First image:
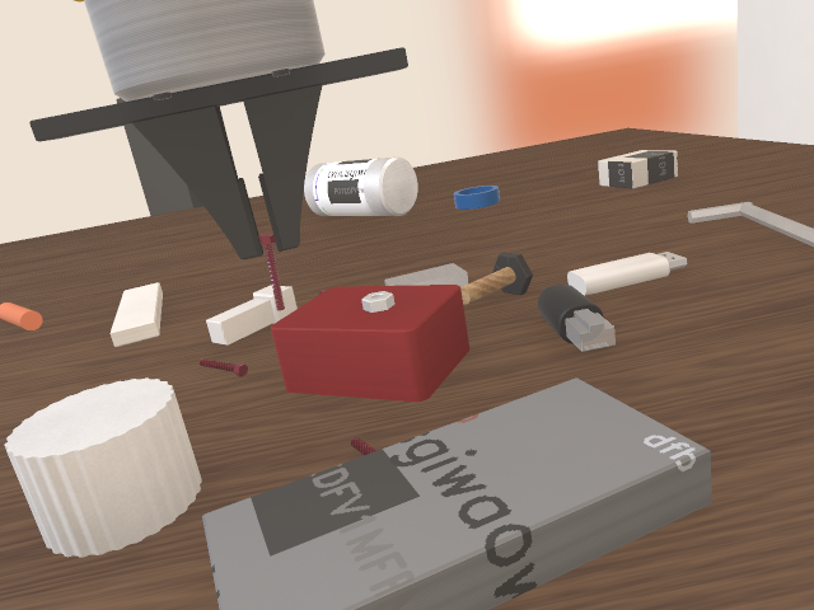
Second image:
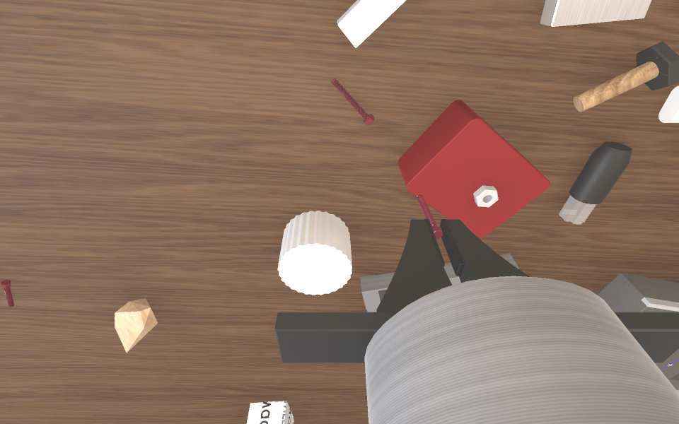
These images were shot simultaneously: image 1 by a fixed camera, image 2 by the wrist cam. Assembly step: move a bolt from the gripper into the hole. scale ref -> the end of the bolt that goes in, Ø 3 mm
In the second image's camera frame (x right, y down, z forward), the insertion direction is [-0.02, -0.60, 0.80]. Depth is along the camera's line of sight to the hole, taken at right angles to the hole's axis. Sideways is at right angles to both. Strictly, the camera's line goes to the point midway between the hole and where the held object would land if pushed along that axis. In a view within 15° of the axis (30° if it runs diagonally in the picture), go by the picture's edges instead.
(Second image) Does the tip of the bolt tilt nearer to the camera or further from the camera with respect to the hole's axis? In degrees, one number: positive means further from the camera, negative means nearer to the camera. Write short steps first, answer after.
If it were straight, the bolt would be seen about 37° from end-on
It's seen about 39° from end-on
Its back end leans 39 - 37 = 2° further from the camera, so its tip points nearer to the camera
=> -2
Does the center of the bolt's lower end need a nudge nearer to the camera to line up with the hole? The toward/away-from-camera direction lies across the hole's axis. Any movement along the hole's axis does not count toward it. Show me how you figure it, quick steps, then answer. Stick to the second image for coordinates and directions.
The second image: tip at (419, 196), hole at (487, 199)
The first image: tip at (280, 309), hole at (377, 295)
Let g be the gap along the axis, d the offset away from the second image's camera, and s the offset to the right in the second image
s ≈ -25.8 mm
In the second image it looks -16.4 mm out along the axis: 0.67 g + 0.74 d + 0.08 s = -16.4
In the first image it looks 1.7 mm out along the axis: 0.96 g - 0.23 d + 0.18 s = 1.7
Solving: g = 1.6 mm, d = -20.8 mm
=> No
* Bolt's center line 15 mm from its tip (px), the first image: (272, 267)
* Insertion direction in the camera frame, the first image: [0.17, 0.93, 0.32]
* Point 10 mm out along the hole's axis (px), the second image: (496, 211)
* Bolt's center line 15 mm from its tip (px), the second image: (429, 217)
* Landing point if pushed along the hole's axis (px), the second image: (418, 194)
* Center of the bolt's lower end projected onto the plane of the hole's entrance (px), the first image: (281, 313)
